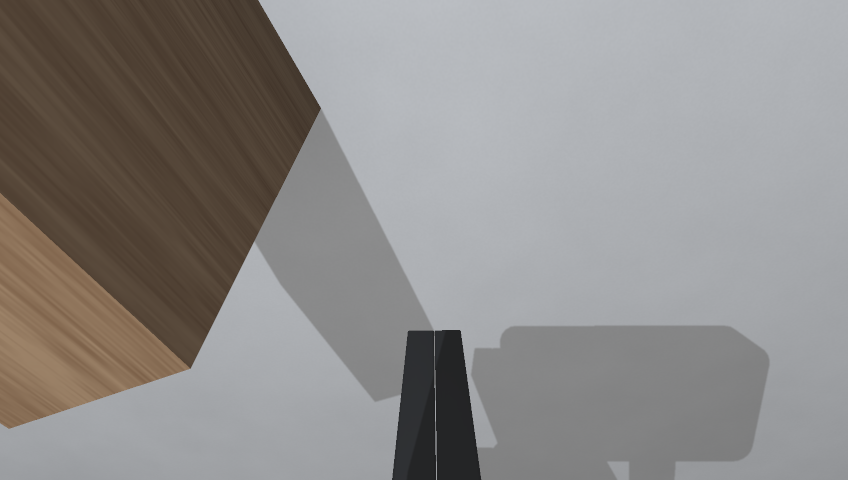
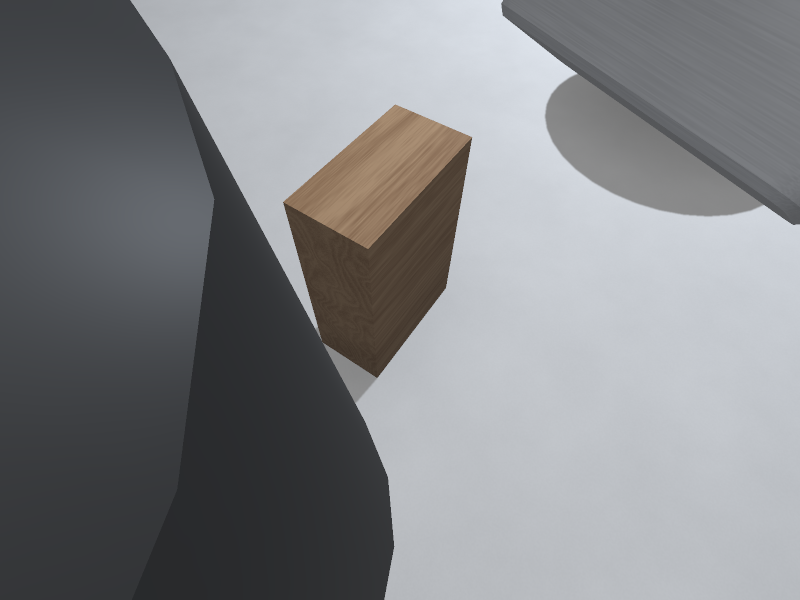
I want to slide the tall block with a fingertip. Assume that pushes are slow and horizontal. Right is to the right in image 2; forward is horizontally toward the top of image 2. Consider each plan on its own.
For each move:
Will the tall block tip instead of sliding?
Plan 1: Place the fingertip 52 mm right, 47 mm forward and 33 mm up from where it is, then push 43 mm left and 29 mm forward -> Yes
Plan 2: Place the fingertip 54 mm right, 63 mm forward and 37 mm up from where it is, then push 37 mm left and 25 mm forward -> Yes
